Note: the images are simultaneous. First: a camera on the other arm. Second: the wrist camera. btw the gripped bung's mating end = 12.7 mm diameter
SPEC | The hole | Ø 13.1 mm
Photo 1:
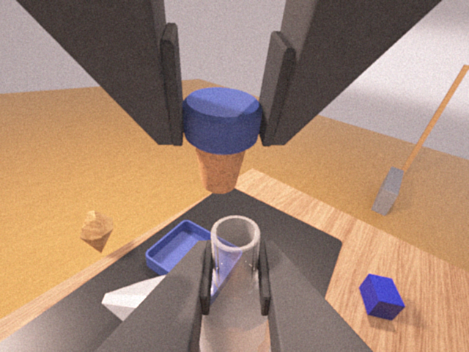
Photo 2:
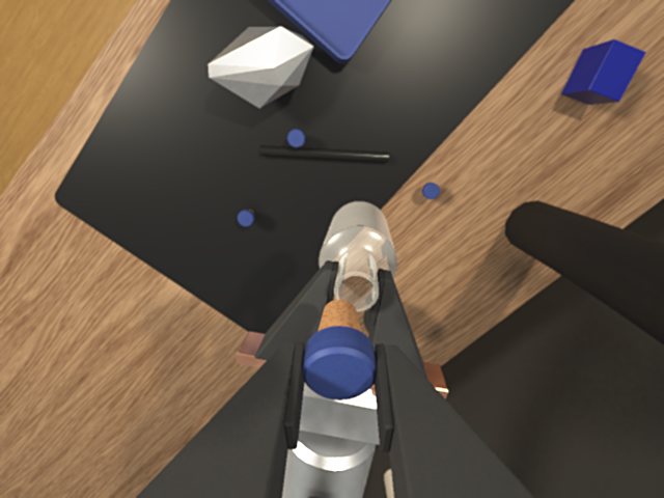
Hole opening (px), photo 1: [235, 231]
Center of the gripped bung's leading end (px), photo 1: [219, 181]
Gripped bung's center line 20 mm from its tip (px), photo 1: [222, 116]
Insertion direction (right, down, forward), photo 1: [0.00, 0.85, 0.53]
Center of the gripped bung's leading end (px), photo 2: [340, 313]
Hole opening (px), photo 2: [356, 292]
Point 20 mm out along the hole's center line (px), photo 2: [355, 322]
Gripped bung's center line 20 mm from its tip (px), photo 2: [339, 365]
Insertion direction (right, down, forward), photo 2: [0.09, -0.32, 0.94]
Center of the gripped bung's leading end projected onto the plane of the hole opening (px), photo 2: [343, 286]
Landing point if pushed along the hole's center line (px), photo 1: [220, 228]
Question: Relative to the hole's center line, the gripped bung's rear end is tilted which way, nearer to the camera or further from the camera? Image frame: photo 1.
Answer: Nearer
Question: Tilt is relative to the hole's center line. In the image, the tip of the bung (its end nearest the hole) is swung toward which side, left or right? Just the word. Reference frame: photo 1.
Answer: left
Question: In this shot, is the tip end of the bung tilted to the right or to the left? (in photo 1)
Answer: It's tilted to the left.
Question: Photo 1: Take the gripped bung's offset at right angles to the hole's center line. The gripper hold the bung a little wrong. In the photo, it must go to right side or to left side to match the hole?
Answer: Right side
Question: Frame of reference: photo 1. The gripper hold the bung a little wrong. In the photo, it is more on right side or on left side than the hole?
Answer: Left side
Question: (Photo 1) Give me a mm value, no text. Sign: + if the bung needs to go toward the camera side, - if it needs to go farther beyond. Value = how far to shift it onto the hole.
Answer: 1.7
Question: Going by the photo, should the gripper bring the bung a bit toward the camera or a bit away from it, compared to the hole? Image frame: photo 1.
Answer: A bit toward the camera, 1.7 mm.
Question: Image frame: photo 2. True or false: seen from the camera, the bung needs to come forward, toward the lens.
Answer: False
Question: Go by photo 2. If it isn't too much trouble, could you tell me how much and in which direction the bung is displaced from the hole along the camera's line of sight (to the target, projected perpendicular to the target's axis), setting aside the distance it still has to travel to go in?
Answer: 1.9 mm toward the camera
